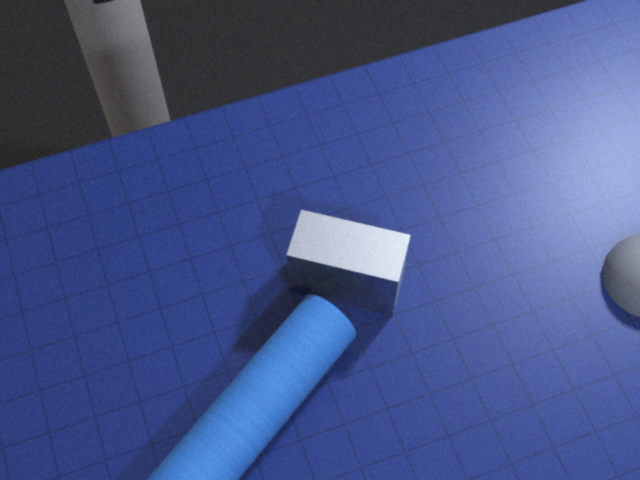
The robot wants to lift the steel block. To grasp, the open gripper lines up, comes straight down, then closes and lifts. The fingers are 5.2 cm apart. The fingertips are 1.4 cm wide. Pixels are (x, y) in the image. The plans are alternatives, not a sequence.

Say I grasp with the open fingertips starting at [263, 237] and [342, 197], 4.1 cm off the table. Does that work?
No

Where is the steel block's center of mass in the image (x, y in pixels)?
[347, 264]

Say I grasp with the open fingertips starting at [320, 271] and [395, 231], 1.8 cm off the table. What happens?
A finger hits the steel block on the way in.
